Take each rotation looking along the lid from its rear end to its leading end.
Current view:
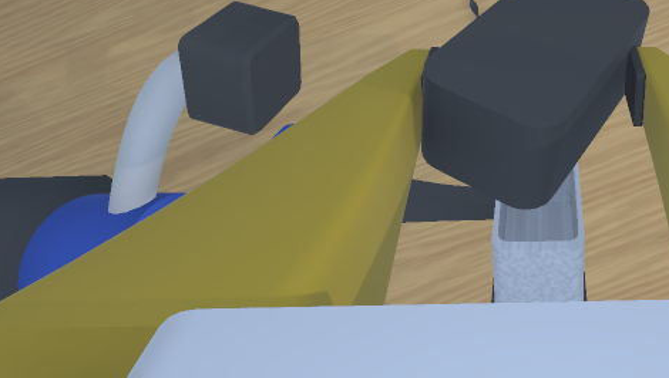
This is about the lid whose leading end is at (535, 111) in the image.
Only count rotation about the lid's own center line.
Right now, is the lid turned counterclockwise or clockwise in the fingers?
clockwise
